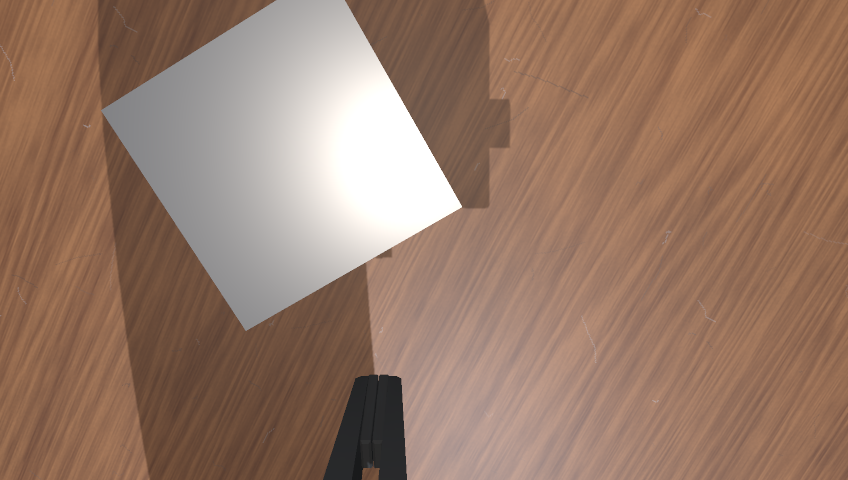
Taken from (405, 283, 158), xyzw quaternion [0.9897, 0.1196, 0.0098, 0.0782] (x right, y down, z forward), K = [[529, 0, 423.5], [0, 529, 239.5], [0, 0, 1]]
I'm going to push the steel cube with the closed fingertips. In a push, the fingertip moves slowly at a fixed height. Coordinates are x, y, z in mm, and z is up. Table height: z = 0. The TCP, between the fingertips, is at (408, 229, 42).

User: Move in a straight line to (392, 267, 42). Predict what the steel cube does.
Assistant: It slides, and turns counterclockwise by about 5° (seen from above).

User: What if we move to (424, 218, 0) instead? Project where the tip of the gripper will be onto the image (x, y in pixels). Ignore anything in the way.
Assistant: (431, 371)
